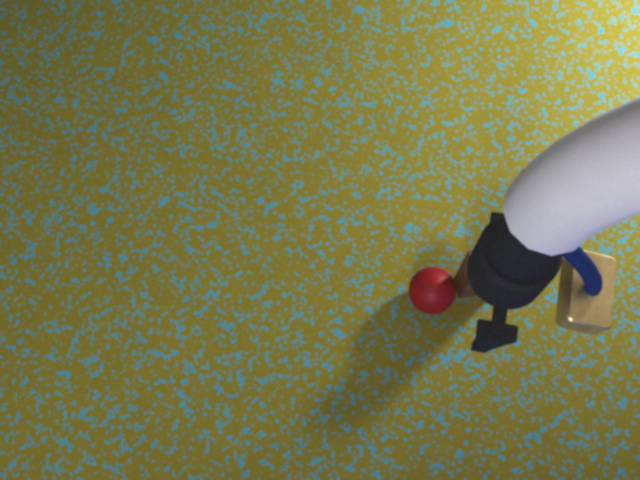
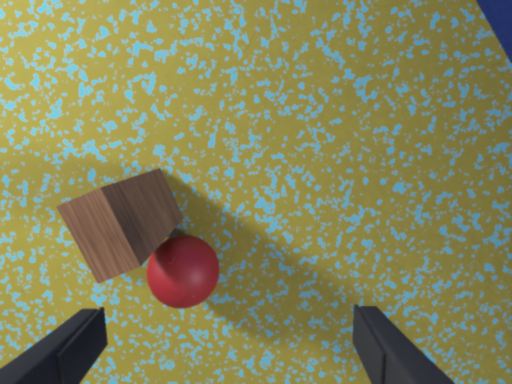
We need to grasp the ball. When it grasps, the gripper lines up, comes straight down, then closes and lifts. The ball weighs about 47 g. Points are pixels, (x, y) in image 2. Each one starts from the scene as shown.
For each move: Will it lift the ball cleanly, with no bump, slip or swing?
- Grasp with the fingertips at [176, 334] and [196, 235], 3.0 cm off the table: Yes.
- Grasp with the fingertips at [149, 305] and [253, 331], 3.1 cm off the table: No.
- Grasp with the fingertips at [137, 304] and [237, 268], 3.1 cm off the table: Yes.
